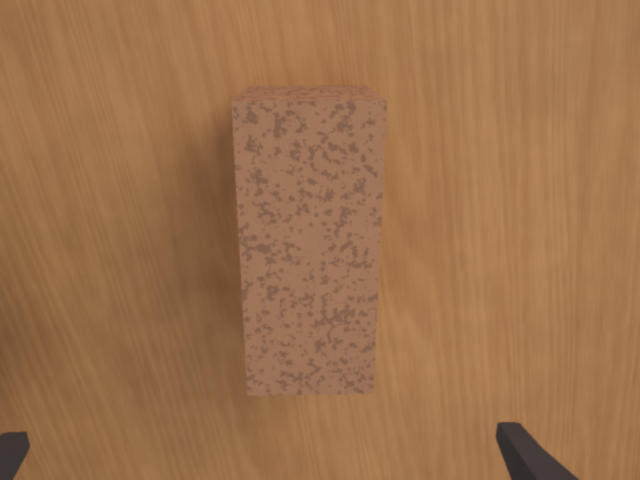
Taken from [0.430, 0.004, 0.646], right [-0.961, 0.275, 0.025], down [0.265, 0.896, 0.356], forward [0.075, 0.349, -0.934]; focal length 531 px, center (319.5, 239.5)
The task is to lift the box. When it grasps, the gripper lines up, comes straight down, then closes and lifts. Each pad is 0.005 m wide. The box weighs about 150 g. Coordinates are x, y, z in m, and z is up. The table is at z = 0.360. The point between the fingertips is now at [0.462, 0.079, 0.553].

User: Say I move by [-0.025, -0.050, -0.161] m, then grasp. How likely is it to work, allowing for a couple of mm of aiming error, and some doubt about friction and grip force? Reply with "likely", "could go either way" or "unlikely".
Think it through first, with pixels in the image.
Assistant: Open fingertips: [196, 98] and [416, 97]
Their height above the table: 0.032 m
Way in: clear.
The fingers overlap it by 0.041 m from their tips.
Width at the pads: 0.060 m
Once gripped, the pads press on it head-on.
Weight: about 150 g
Center of mass: [309, 234], 0.066 m horizontally from the middle of where it's gripped
The pads can hold that.
Answer: likely
